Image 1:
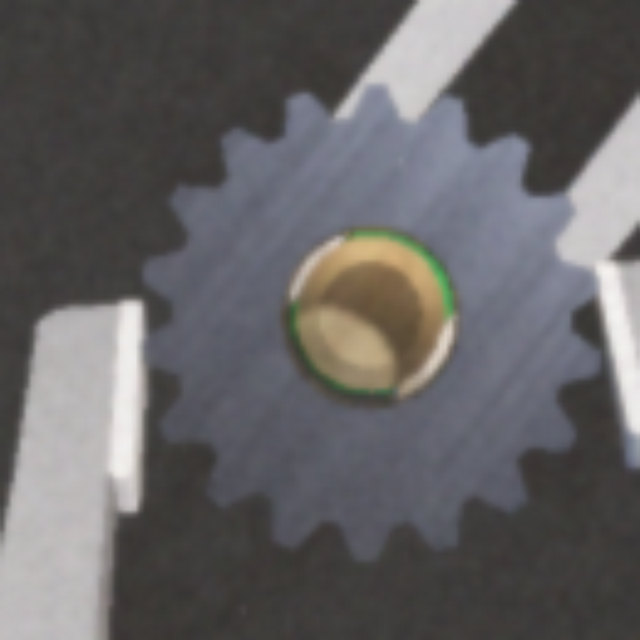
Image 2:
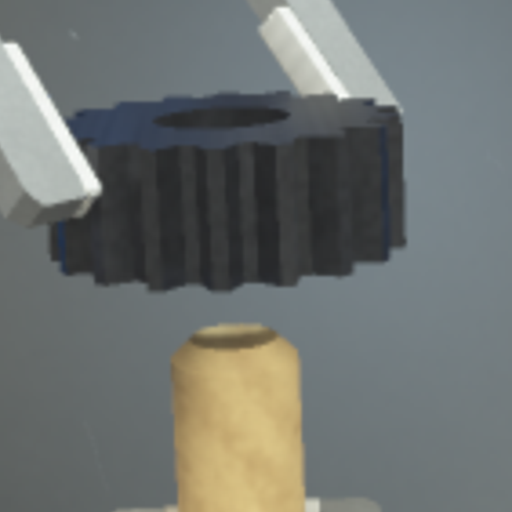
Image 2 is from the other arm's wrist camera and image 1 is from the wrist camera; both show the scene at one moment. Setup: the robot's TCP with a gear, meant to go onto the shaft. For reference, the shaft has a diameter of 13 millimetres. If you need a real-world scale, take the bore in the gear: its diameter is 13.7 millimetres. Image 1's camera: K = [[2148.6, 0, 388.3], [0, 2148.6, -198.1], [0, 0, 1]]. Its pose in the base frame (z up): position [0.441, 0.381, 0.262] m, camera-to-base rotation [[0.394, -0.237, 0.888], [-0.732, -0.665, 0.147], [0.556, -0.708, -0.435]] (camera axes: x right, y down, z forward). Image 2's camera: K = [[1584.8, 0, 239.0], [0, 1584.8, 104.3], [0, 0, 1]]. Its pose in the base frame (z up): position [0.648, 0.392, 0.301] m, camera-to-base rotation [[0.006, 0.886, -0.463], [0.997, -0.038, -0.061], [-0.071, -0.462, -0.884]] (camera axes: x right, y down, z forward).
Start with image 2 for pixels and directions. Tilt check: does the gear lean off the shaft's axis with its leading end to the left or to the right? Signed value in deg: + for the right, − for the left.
0
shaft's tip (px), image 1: [370, 313]
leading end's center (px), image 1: [370, 315]
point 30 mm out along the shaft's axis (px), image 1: [370, 316]
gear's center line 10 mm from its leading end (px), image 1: [371, 316]
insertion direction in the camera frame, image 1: [-0.01, 0.23, 0.97]
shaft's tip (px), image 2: [233, 336]
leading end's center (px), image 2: [228, 245]
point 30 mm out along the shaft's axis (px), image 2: [219, 41]
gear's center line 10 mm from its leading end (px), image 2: [223, 147]
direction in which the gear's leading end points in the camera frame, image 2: [0.05, 0.99, 0.15]
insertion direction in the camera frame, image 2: [0.05, 0.99, 0.15]
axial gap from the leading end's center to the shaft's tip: 9.4 mm
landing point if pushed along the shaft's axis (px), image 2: [232, 336]
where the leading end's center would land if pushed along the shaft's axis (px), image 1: [370, 315]
